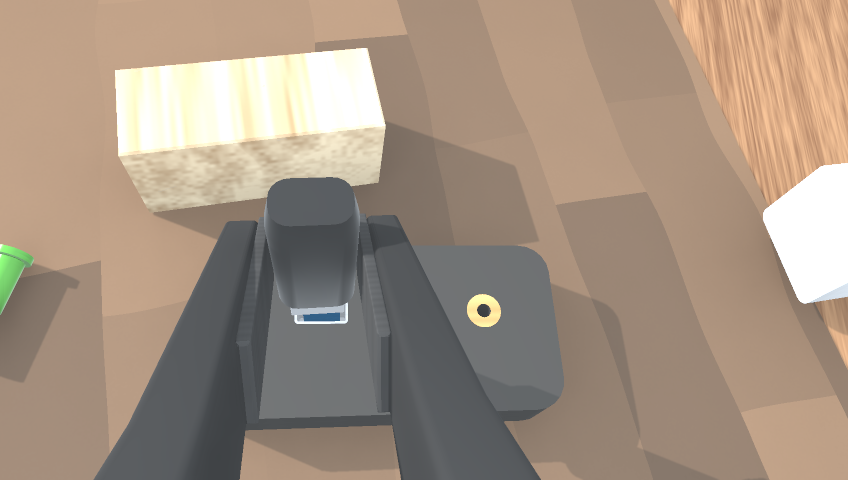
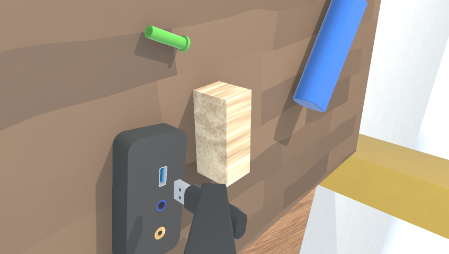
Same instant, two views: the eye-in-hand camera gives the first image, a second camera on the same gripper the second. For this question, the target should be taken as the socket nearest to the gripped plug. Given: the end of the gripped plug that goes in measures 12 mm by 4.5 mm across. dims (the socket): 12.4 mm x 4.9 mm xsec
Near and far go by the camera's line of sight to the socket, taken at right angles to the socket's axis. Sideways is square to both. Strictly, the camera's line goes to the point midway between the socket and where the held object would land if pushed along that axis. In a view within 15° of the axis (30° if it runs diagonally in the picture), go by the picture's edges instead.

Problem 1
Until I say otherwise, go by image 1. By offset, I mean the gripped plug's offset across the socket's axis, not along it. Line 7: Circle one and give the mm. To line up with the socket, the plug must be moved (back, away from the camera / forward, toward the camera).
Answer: Back, away from the camera, 4.3 mm
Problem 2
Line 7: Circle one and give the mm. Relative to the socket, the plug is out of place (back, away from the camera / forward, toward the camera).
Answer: Forward, toward the camera, 4.3 mm
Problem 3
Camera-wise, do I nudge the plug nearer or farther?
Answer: farther
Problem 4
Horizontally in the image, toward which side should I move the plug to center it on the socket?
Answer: The right.
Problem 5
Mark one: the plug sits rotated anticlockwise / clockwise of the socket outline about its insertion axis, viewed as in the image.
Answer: anticlockwise
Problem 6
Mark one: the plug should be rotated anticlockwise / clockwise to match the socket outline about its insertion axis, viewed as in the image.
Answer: clockwise
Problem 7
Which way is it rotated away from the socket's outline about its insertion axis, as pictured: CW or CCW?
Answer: CCW
